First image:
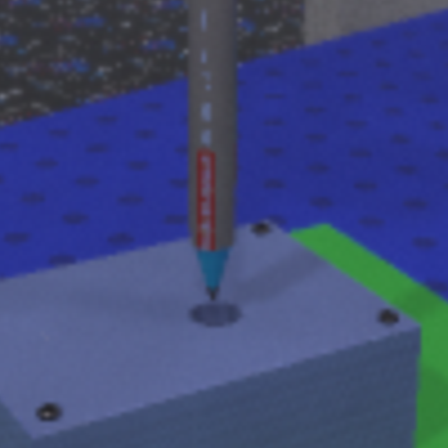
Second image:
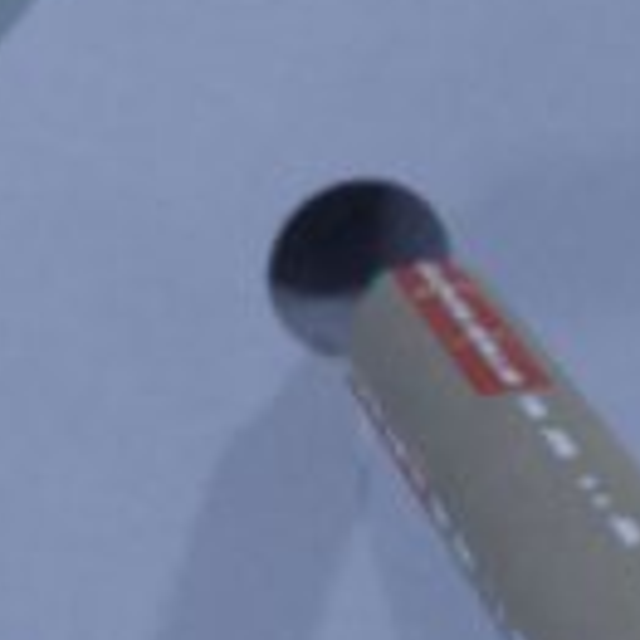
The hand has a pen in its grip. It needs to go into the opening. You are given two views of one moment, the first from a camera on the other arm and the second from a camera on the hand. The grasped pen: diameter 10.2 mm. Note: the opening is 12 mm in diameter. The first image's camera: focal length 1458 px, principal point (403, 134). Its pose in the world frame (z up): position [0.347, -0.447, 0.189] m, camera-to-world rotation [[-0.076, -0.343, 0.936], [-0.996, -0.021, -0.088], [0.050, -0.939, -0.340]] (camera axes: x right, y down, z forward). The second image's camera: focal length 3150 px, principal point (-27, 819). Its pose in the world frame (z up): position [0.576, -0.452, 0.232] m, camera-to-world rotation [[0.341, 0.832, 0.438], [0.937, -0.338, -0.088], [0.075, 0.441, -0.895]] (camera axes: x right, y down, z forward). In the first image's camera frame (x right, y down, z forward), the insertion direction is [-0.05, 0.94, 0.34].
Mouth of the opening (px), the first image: (216, 314)
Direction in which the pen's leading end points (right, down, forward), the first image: [-0.04, 0.94, 0.34]
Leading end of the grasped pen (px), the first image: (213, 299)

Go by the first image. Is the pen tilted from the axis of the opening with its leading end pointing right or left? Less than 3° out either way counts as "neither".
neither

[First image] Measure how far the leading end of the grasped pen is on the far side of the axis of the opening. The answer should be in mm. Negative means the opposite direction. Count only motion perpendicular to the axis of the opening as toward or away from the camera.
-0.3
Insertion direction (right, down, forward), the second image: [-0.07, -0.44, 0.89]
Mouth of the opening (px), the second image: (359, 270)
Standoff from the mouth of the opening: 3.8 mm
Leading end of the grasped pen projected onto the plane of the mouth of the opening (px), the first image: (212, 314)
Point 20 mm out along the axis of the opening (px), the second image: (423, 368)

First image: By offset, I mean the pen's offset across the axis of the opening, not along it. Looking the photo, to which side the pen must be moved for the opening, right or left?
Right

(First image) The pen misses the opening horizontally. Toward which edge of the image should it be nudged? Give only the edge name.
right
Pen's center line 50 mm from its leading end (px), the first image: (212, 87)
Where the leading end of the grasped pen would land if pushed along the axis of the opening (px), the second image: (369, 261)
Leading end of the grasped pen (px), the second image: (380, 278)
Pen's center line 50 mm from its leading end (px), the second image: (584, 568)
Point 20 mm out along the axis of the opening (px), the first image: (216, 232)

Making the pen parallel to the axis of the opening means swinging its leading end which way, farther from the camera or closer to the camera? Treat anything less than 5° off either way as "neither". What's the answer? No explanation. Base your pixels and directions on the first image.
neither
